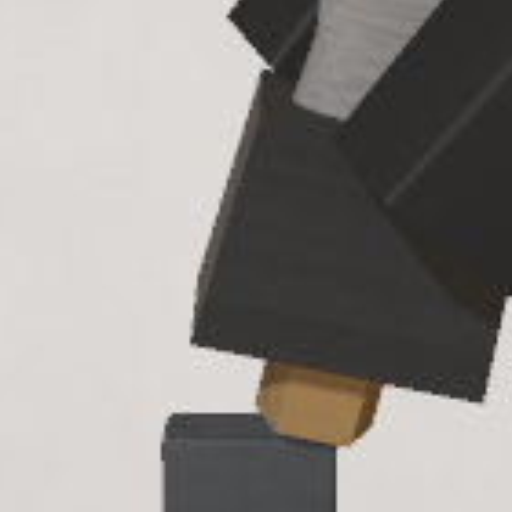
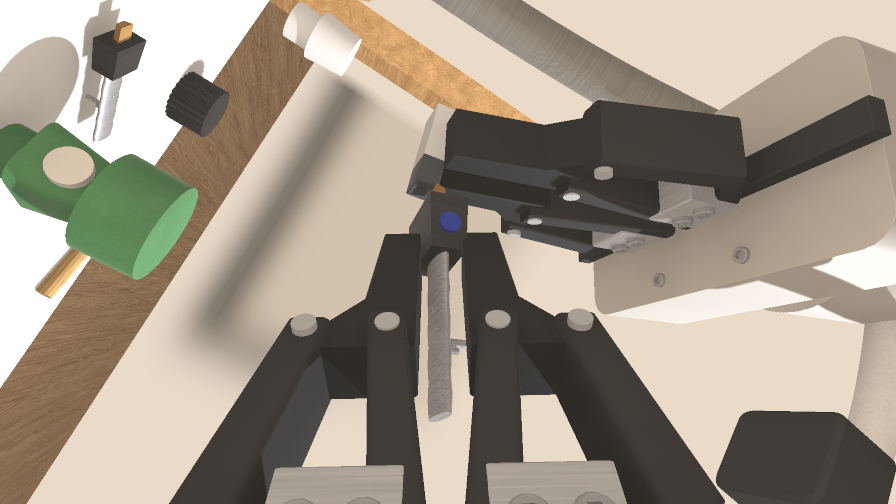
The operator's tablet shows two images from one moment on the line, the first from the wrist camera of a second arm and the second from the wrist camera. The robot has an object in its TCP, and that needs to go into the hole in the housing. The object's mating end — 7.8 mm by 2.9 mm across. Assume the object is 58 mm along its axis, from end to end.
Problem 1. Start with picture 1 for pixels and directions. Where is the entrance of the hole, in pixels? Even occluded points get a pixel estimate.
(250, 426)
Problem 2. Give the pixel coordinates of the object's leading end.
(312, 430)
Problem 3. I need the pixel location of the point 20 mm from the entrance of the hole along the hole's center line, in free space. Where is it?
(252, 119)
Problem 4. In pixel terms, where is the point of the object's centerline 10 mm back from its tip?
(349, 290)
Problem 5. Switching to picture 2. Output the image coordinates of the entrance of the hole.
(421, 190)
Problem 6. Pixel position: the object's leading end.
(436, 192)
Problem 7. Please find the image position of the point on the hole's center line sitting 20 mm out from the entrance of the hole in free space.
(403, 258)
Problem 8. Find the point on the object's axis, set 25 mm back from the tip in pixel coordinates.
(438, 277)
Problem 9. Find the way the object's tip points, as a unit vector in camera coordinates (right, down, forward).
[-0.02, -0.88, 0.47]
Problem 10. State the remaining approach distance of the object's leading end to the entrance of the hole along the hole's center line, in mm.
0.9 mm
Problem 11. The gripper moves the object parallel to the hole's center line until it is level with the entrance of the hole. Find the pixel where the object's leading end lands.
(437, 189)
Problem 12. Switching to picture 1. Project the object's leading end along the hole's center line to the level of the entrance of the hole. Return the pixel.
(312, 442)
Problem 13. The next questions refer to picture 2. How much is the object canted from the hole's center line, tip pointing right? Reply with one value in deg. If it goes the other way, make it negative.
-12
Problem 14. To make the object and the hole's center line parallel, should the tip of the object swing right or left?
Right
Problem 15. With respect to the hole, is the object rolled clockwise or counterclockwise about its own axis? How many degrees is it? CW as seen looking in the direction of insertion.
1° counterclockwise
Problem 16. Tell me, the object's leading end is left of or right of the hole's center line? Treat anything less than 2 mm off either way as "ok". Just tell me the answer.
Right
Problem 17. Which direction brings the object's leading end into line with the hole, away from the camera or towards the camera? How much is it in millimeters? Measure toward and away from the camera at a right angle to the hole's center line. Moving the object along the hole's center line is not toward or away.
3.3 mm away
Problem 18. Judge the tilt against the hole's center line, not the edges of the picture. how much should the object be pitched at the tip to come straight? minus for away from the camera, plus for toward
+10°
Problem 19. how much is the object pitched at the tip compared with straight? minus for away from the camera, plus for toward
-10°
